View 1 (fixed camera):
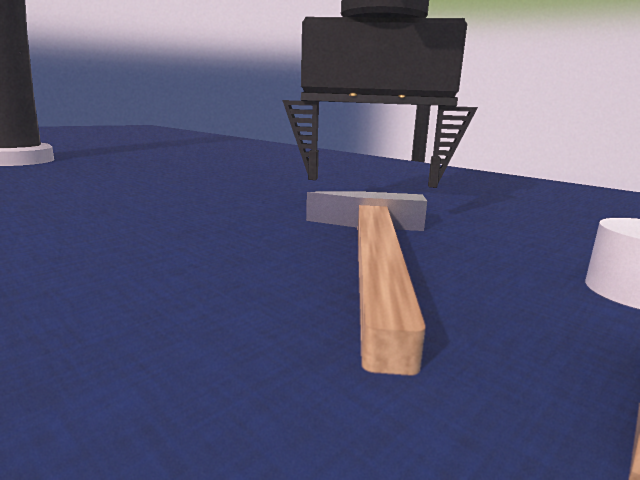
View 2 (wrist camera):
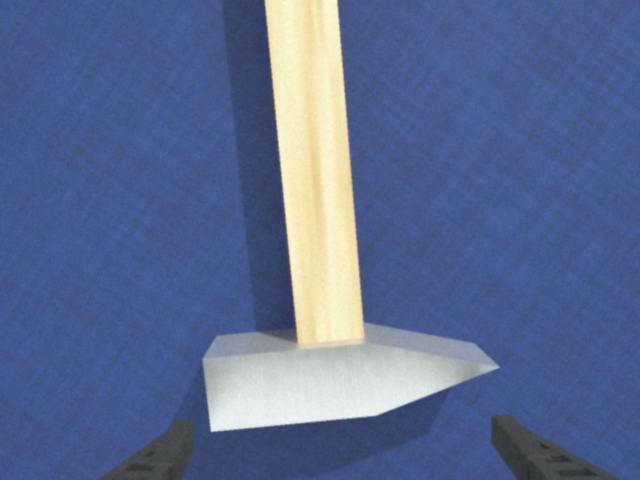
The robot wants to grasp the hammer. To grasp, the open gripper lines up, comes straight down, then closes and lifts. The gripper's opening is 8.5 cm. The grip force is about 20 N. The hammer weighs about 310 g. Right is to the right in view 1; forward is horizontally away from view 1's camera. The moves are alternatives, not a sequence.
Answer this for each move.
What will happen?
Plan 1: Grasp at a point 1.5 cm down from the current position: It slips out as the fingers close.
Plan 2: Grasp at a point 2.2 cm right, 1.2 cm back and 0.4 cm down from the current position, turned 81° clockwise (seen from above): The fingers miss it, and close on air.
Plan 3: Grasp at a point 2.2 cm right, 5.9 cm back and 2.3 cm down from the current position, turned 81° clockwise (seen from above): A finger hits the hammer on the way in.
